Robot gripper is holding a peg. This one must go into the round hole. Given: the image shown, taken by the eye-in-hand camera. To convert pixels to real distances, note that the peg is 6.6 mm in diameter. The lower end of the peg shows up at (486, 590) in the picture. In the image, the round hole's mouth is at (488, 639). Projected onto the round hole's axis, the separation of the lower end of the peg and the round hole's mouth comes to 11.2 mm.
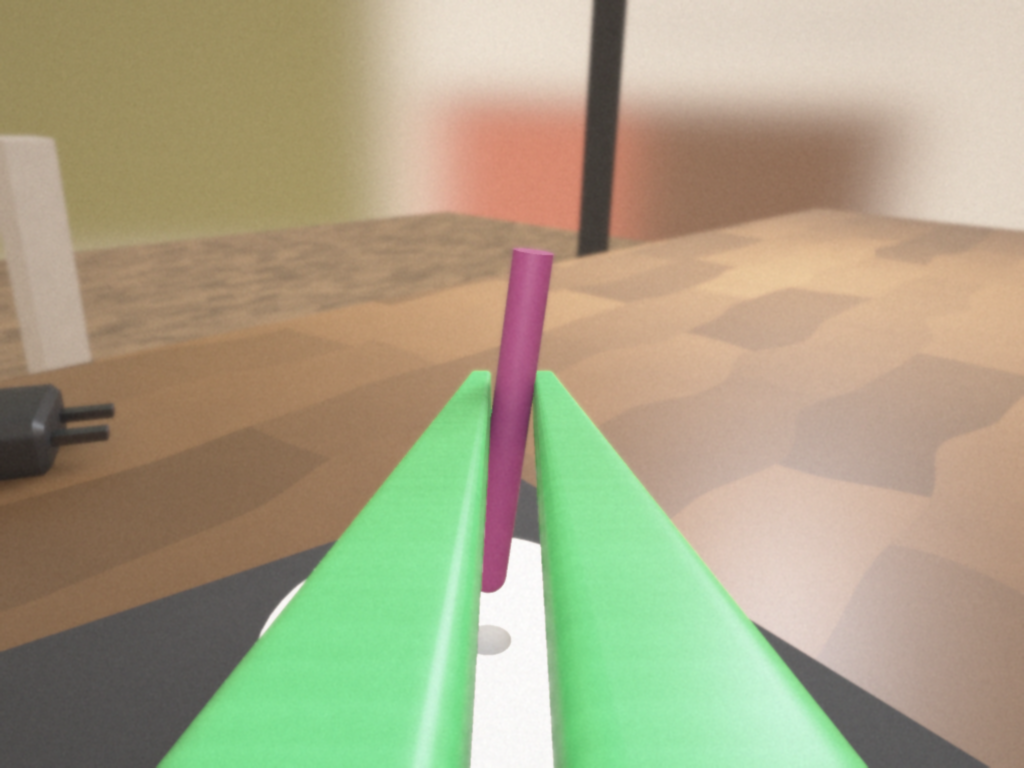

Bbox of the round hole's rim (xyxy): [464, 624, 511, 655]
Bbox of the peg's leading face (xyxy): [478, 585, 494, 594]
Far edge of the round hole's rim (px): (488, 624)
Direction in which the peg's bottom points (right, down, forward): [-0.13, 0.95, 0.28]
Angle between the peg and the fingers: 95 degrees
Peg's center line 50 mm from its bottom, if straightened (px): (492, 321)
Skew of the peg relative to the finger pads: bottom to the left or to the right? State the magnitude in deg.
Left, 8 degrees
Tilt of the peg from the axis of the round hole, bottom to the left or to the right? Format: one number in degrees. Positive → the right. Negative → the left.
-6
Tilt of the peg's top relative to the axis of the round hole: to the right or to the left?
Right
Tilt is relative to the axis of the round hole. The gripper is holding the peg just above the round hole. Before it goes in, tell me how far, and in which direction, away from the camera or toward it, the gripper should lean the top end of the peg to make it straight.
4 degrees, toward the camera
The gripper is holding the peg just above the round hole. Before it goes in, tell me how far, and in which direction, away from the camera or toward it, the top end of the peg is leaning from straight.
4 degrees, away from the camera
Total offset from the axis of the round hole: 0.8 mm
